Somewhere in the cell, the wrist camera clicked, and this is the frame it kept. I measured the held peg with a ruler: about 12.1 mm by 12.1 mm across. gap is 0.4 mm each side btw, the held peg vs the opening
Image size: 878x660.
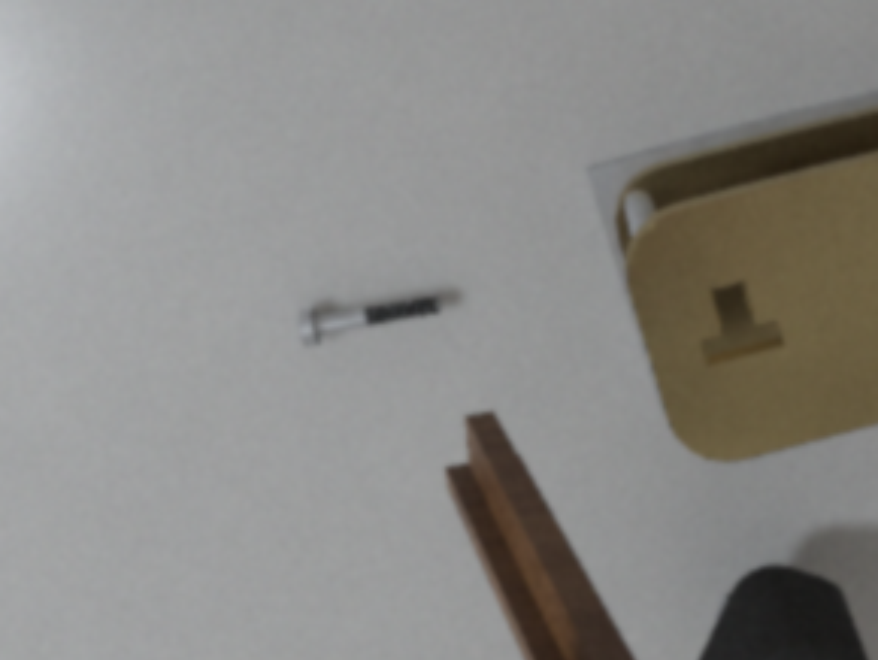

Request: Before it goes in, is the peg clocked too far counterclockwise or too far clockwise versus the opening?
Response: clockwise
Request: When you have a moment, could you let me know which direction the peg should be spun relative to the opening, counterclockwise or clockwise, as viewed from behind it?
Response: Counterclockwise
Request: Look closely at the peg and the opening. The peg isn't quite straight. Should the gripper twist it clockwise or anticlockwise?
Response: anticlockwise
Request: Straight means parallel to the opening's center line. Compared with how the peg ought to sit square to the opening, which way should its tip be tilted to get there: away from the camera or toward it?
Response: Away from the camera
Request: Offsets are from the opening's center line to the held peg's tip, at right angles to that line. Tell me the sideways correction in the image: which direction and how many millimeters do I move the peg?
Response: Right, 43.6 mm
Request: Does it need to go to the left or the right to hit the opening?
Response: right
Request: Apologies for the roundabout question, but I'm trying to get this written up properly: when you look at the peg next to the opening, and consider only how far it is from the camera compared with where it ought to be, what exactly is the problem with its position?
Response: It's too far from the camera
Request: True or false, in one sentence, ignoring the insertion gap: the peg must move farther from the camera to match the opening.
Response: False, it must not move farther from the camera.
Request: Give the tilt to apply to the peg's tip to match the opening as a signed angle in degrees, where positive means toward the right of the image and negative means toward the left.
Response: +15°
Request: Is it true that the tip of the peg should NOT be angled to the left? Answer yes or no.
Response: yes
